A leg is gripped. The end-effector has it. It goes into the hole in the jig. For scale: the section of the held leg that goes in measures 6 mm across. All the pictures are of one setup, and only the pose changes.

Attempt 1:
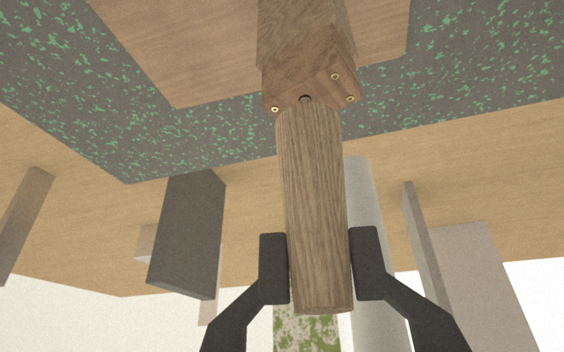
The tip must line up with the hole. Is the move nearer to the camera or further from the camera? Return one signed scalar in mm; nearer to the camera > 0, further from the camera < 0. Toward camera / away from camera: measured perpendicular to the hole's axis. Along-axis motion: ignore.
0.3
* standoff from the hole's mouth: 0.6 mm

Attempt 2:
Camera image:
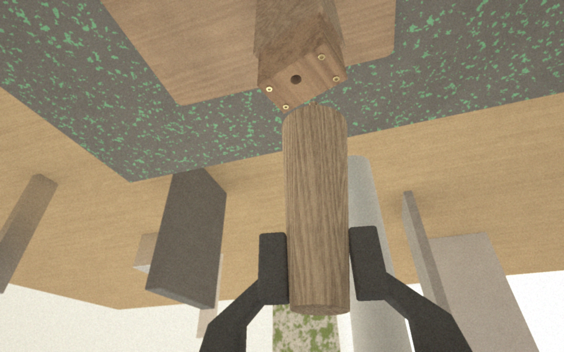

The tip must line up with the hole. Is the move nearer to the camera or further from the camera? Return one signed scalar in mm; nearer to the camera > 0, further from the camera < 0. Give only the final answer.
-1.6
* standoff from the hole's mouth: 25.9 mm

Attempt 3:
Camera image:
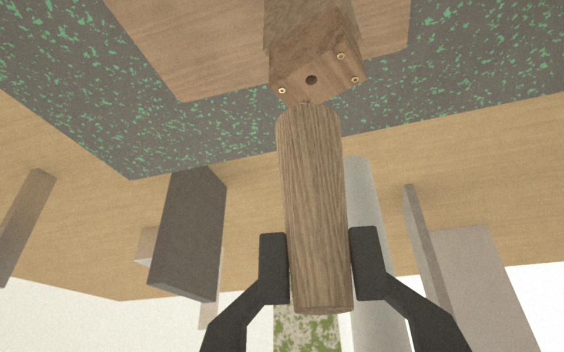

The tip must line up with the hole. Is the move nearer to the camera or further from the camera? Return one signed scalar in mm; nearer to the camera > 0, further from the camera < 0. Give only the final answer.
3.2
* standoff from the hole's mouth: 13.4 mm

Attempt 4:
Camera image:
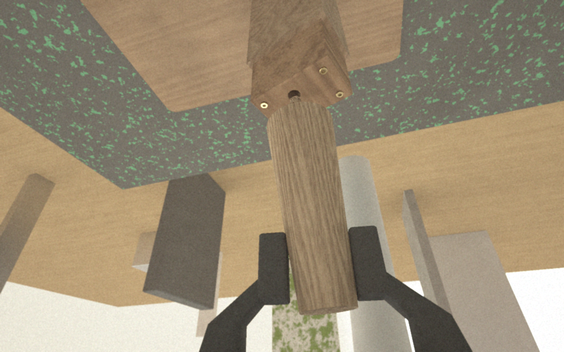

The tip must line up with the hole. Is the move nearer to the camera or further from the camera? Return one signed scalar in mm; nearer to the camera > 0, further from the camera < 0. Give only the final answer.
1.5
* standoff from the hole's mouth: 1.8 mm

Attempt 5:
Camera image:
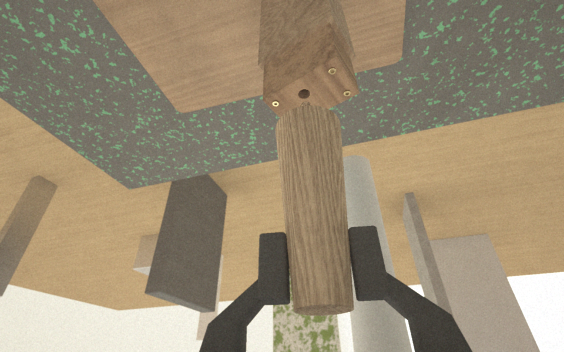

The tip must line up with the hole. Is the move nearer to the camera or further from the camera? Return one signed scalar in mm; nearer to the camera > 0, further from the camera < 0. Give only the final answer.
-0.3
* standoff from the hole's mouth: 9.7 mm

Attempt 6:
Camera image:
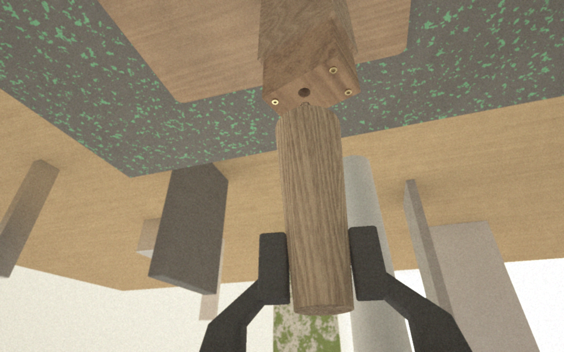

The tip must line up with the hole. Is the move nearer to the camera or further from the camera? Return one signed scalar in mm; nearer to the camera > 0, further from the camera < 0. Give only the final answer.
2.1
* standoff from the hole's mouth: 7.7 mm

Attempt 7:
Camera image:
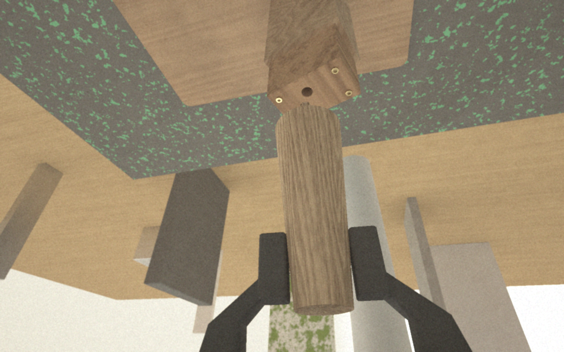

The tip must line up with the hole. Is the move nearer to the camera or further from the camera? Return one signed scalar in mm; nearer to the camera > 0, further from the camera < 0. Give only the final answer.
-3.0
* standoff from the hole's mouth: 14.7 mm

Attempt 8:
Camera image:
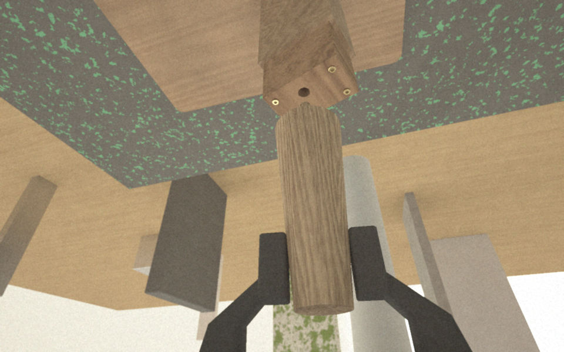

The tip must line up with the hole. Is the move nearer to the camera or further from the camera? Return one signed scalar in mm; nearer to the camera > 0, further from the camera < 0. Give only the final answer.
0.0
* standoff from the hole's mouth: 10.8 mm
